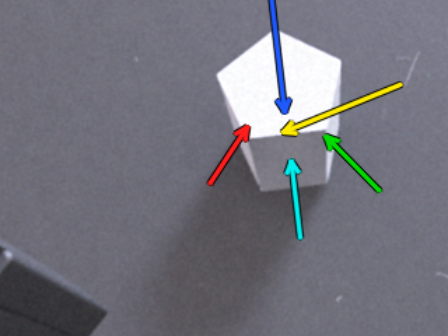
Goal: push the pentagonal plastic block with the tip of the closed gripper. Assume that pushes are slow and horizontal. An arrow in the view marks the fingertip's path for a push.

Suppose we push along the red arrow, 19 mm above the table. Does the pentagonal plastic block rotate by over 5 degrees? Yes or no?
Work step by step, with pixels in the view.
The push goes from (210, 183) to (247, 127).
In the view, it goes mostly up.
The center of mass is at (285, 118). Projected to the push's height, it's at (286, 122).
The push's line passes left of the center of mass.
Pushing up, left of the center of mass, turns it clockwise.
Answer: Yes
